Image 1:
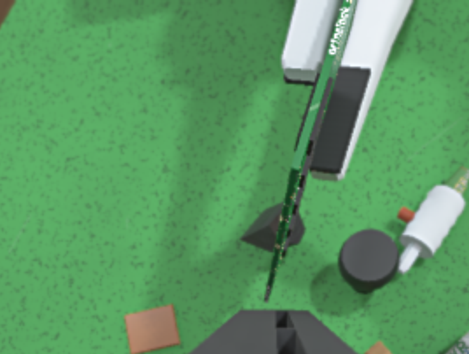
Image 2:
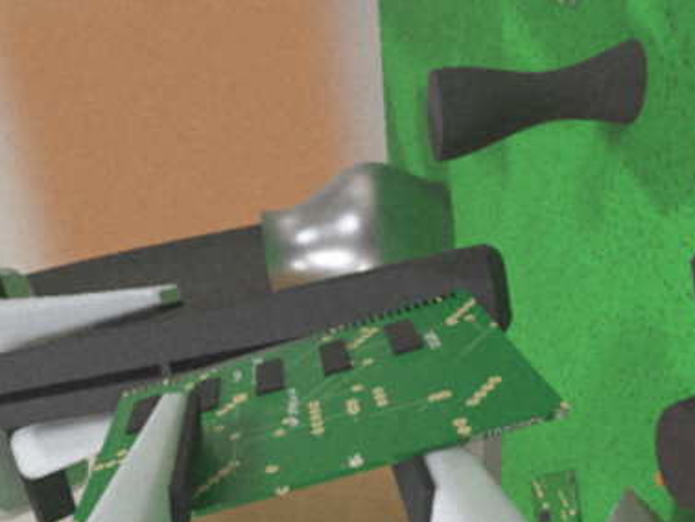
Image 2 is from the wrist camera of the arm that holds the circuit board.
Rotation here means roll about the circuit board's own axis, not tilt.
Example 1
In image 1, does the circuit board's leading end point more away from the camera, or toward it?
toward

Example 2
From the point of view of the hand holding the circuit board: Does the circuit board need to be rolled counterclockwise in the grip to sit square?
no

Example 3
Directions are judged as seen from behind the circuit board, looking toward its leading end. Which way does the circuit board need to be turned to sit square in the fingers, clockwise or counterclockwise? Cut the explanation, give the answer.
clockwise

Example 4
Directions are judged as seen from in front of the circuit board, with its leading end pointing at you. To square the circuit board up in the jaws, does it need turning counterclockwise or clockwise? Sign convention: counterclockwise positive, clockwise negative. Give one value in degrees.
17

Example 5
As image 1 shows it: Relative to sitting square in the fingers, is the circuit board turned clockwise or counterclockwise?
clockwise
